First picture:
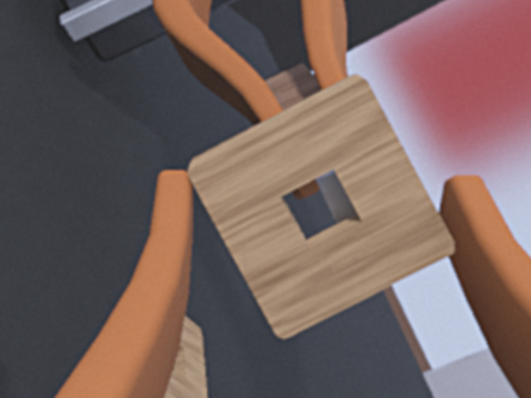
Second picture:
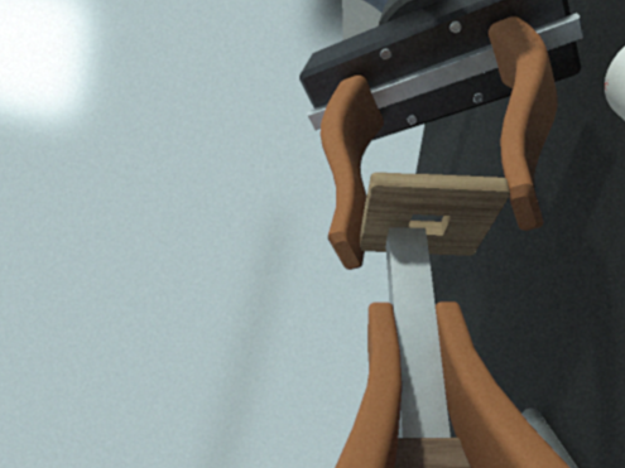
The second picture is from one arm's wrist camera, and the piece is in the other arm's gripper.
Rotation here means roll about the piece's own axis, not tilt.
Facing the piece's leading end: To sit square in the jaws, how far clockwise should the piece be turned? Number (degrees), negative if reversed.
-29
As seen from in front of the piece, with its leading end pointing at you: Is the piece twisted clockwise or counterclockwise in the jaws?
clockwise
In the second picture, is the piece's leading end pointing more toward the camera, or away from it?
toward
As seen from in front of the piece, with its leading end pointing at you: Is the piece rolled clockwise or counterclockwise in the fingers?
clockwise
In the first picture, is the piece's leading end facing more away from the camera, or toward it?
away
